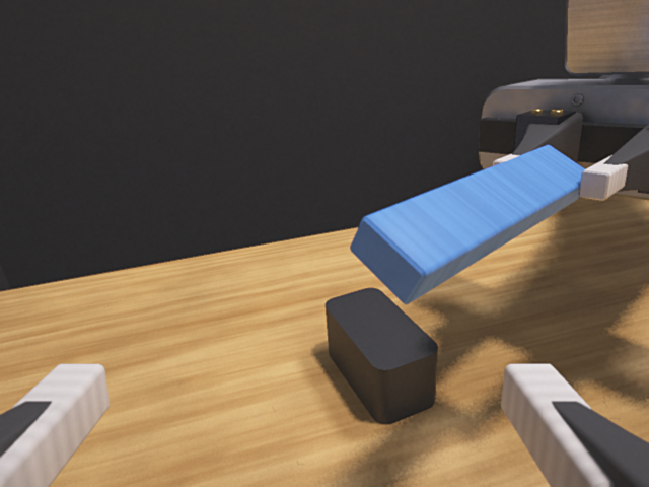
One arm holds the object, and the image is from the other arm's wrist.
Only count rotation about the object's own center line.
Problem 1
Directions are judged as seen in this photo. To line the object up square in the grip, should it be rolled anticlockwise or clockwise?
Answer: Anticlockwise
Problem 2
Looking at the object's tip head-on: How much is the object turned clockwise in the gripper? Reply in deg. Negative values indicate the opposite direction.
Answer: 29.3
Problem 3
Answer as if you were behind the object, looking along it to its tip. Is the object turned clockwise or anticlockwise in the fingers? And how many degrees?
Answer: Anticlockwise, 29.3°
